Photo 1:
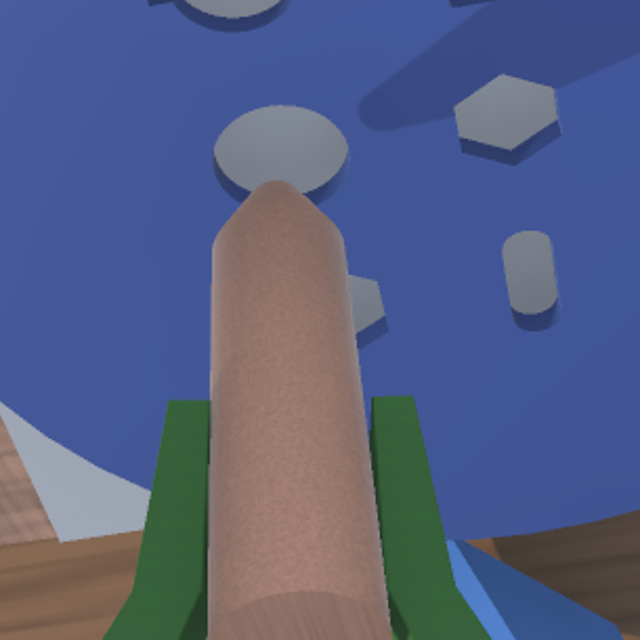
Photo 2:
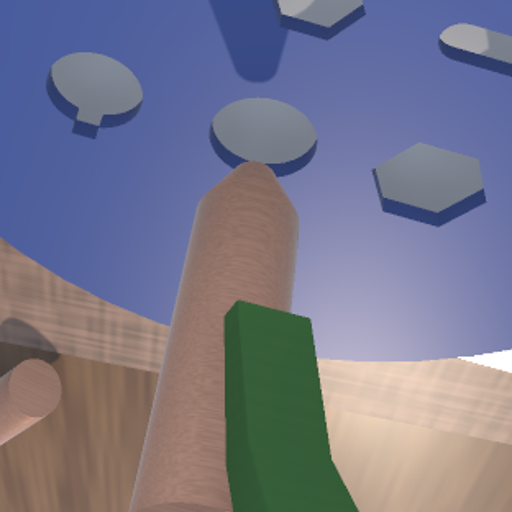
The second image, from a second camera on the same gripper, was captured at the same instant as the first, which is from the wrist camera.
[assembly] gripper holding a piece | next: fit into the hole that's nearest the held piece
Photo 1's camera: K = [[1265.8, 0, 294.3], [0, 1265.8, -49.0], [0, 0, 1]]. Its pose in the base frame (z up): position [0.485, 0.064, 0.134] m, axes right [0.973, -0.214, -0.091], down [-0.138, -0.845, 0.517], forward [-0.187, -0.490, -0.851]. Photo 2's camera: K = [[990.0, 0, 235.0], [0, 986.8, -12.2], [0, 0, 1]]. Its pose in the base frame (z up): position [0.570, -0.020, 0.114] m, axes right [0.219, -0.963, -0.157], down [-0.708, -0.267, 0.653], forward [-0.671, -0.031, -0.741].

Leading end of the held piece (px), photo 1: [275, 201]
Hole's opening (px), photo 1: [281, 160]
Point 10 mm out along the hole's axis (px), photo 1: [282, 215]
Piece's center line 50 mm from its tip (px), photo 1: [296, 589]
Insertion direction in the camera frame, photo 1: [-0.02, -0.50, 0.87]
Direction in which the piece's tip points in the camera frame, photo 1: [-0.05, -0.49, 0.87]
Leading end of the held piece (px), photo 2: [254, 176]
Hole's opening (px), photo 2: [262, 139]
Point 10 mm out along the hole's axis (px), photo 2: [255, 185]
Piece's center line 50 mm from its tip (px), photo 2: [203, 495]
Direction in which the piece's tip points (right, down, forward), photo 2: [0.13, -0.54, 0.83]
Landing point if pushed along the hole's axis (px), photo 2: [259, 141]
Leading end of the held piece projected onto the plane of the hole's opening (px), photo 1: [275, 160]

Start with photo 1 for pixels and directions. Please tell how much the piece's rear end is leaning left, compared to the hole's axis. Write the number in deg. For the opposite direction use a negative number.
-1.5

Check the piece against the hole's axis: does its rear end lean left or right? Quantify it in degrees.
Right, 1.5 degrees
